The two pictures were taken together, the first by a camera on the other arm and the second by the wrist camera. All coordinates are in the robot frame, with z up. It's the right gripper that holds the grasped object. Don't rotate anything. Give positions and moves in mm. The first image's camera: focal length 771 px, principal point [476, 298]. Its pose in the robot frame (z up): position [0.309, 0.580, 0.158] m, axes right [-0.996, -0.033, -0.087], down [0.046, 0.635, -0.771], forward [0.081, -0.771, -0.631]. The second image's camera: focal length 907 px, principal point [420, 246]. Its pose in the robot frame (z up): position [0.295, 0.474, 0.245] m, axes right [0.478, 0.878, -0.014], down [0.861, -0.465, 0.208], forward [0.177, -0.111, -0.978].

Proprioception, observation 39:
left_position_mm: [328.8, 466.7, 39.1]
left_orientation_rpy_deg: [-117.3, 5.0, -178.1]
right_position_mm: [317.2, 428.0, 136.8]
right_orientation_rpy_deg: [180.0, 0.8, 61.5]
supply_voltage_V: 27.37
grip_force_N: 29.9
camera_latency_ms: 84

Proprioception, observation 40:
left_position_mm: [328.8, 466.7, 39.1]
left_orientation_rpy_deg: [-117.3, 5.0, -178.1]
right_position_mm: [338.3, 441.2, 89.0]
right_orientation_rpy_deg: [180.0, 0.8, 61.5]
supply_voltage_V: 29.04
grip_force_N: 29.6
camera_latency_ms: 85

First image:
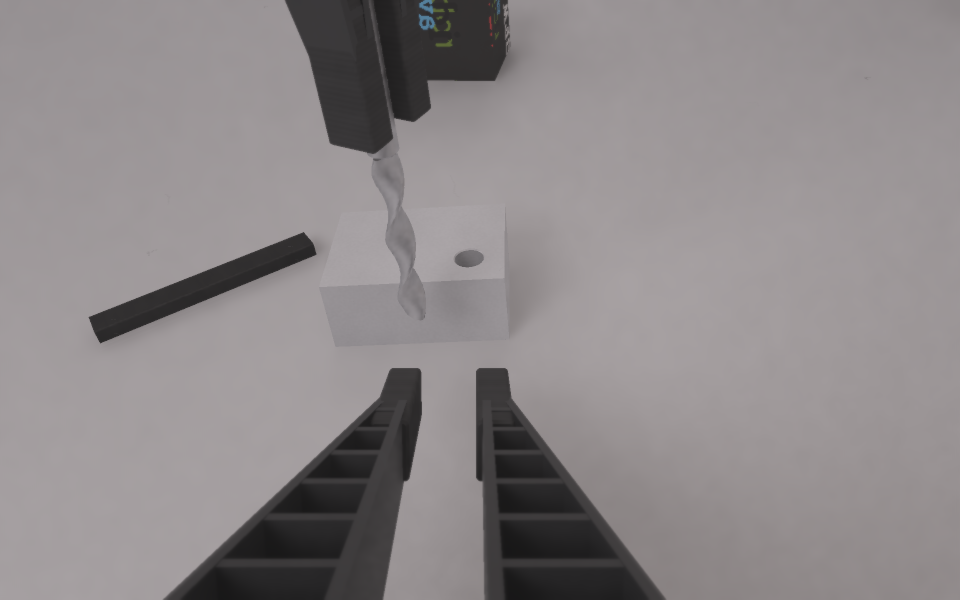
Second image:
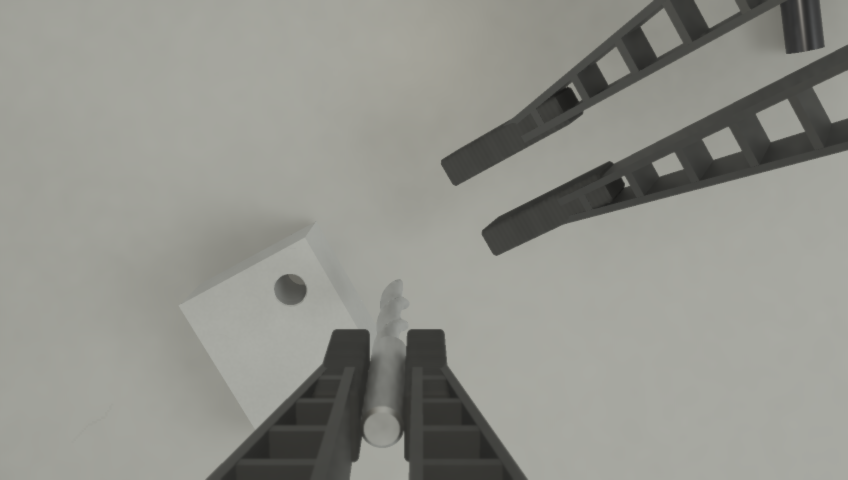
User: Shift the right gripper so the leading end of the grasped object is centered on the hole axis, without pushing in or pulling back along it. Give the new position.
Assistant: [326.0, 419.5, 89.0]
